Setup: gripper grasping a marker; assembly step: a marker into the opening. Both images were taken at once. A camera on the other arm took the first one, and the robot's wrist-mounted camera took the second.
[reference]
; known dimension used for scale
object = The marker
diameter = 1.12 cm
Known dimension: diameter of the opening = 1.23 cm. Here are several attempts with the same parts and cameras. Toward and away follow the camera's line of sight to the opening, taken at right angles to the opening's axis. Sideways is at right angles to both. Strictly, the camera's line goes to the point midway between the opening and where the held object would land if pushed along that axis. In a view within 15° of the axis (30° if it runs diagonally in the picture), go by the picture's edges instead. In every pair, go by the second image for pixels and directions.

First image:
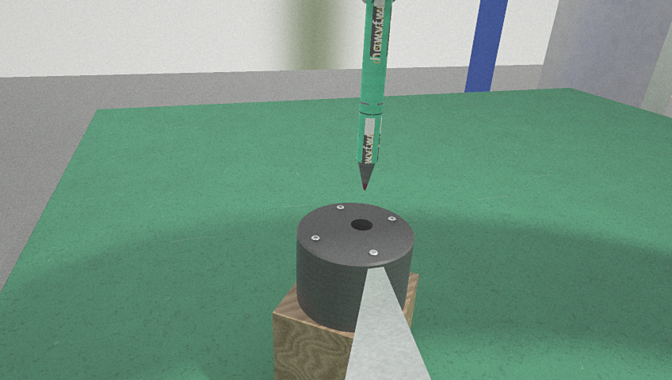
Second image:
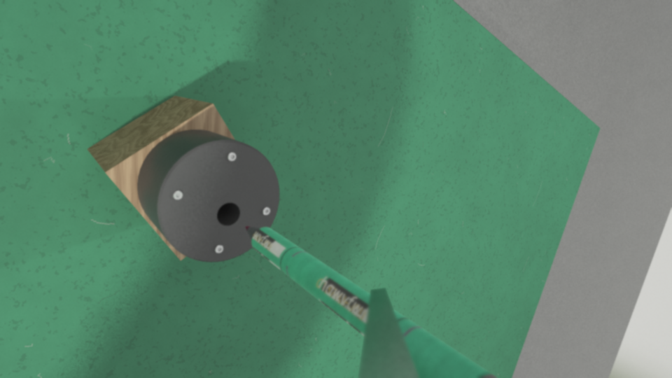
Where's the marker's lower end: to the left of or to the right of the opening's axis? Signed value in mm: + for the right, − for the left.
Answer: 0.0

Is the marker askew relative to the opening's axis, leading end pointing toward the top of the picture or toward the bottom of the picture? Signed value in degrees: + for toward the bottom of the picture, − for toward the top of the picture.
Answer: 0

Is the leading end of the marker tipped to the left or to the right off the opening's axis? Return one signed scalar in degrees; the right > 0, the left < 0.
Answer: 0

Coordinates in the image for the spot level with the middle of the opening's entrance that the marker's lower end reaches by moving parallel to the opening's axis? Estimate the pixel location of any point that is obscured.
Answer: (228, 214)

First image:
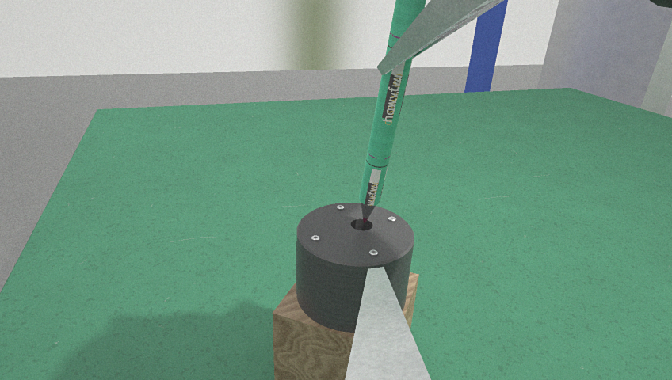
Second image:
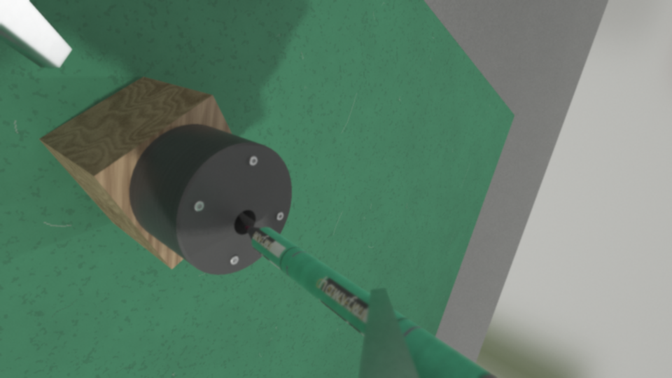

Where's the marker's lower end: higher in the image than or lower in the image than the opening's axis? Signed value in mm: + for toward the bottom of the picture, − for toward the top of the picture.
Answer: 1.6

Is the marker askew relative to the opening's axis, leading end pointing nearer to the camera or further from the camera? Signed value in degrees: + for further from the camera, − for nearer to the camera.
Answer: 13

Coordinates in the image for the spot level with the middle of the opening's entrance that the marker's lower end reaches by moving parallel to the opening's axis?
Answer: (246, 226)

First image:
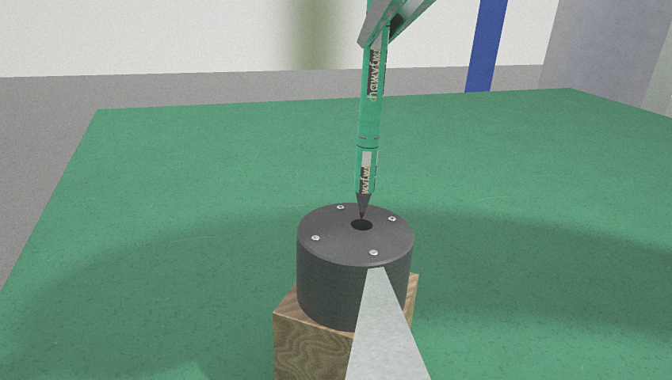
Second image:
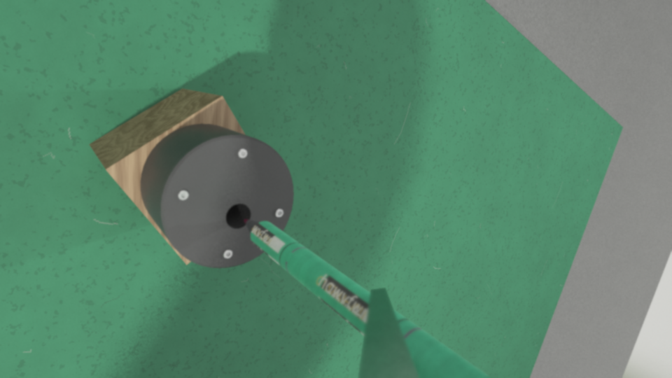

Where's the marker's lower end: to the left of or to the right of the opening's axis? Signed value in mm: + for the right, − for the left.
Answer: 2.1

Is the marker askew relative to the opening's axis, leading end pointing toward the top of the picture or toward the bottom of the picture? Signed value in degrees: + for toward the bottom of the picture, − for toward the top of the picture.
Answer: -2

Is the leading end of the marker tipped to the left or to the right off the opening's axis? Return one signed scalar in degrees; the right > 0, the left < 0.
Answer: -2

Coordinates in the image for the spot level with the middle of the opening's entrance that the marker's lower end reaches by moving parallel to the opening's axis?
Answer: (243, 218)

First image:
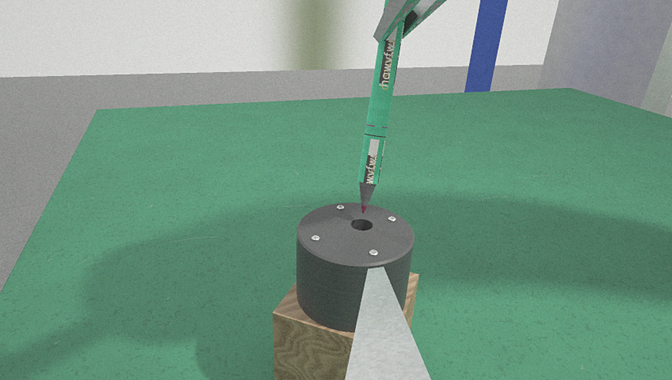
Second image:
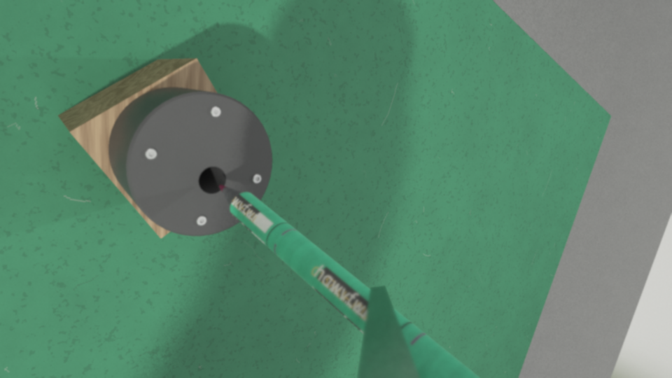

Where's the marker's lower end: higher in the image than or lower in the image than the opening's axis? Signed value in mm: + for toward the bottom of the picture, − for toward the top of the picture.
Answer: 0.3

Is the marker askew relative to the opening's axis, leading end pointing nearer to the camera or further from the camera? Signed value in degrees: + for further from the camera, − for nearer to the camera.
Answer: -15

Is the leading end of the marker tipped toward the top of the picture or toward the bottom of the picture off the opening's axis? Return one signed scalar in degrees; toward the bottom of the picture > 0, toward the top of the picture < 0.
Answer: -6

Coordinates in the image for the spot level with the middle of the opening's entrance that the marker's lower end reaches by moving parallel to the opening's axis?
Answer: (214, 182)

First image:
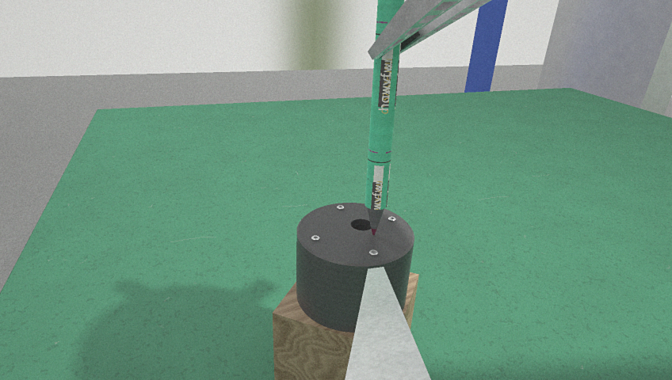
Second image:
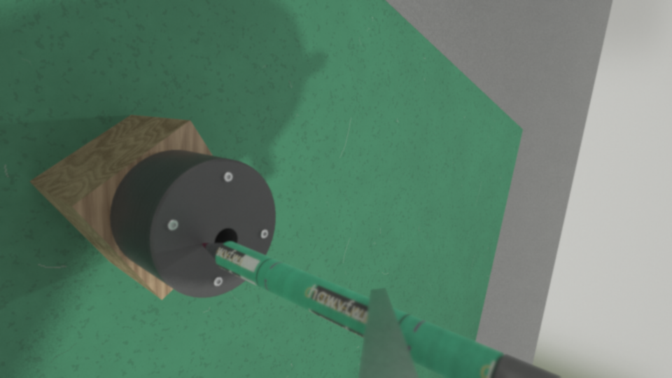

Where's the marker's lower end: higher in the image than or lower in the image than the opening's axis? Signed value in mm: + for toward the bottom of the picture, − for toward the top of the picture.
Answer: 5.2

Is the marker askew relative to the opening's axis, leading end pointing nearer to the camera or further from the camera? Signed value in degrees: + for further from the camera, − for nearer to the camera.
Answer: -3

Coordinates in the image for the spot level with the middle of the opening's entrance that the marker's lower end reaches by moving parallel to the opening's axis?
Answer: (203, 244)

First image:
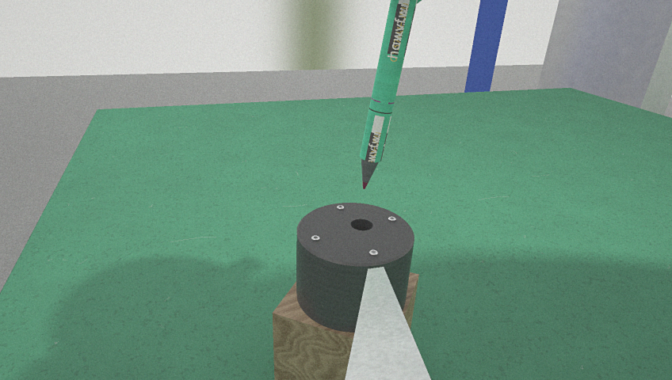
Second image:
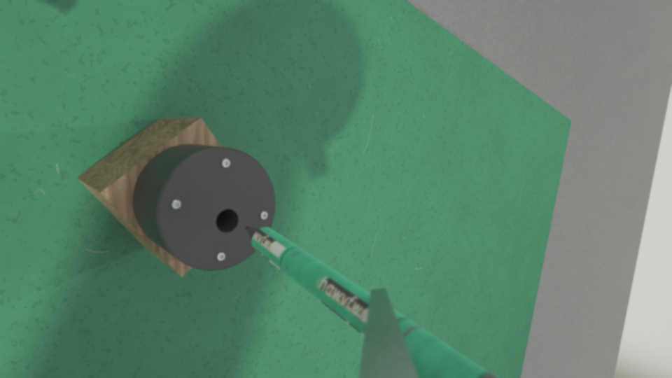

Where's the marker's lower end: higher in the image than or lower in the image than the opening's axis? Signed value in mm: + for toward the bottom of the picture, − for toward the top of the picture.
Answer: -0.7

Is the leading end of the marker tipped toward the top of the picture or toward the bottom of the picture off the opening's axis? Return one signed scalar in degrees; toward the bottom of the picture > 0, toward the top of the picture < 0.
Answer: -7

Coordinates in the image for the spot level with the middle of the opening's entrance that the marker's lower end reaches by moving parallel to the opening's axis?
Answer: (225, 218)
